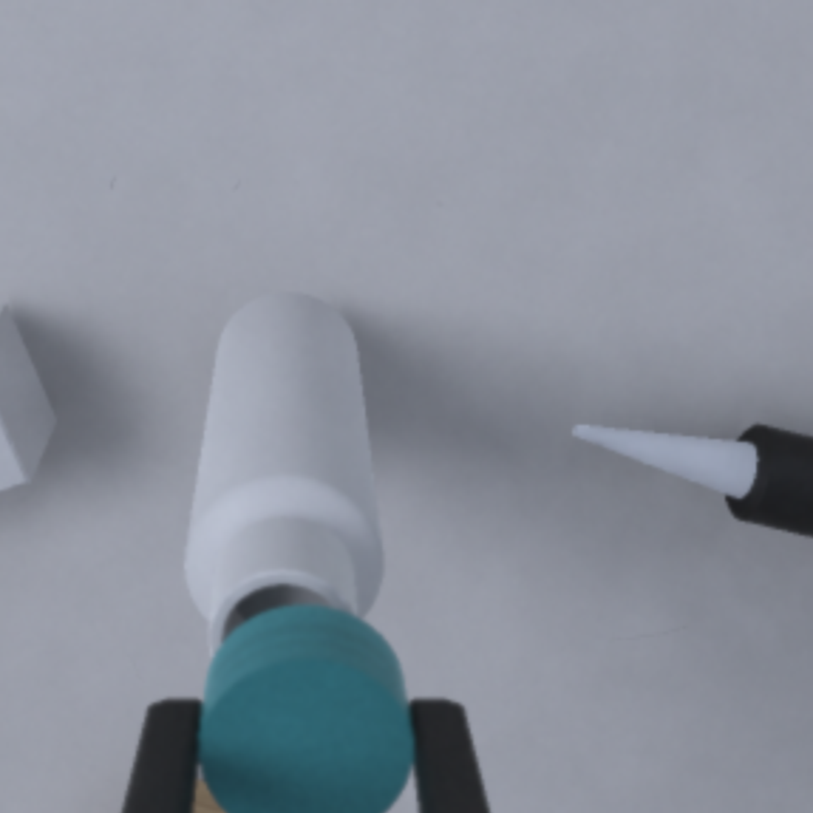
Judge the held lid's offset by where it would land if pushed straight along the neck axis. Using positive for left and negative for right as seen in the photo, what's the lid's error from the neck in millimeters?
-2.7 mm

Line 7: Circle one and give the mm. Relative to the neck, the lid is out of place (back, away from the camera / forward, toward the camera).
Back, away from the camera, 0.7 mm
